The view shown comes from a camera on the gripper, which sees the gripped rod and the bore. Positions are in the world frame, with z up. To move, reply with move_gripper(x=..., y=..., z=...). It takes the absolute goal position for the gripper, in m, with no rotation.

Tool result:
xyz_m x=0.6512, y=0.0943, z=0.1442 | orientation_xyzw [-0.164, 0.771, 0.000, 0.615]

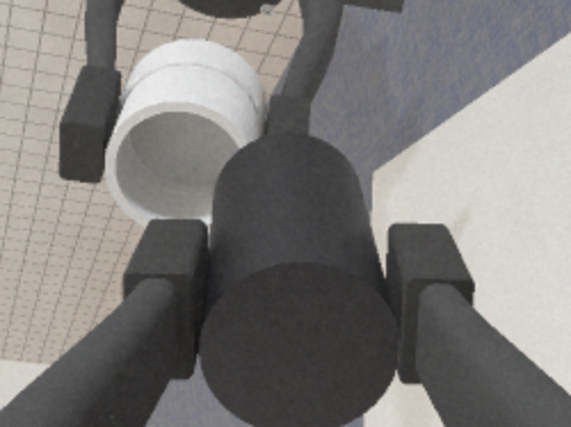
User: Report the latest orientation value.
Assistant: [-0.164, 0.771, 0.000, 0.615]
